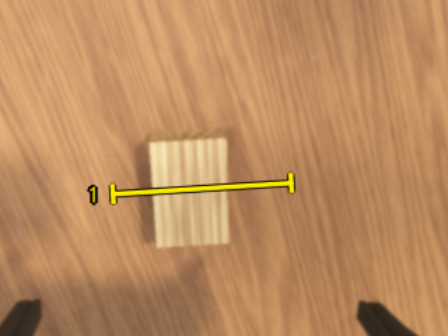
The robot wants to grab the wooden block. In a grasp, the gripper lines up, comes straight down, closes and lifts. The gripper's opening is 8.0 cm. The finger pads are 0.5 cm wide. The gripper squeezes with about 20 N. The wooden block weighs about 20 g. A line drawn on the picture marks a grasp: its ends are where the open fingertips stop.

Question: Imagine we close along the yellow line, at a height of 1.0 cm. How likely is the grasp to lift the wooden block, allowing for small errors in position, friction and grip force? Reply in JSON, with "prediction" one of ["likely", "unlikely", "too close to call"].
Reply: {"prediction": "likely"}
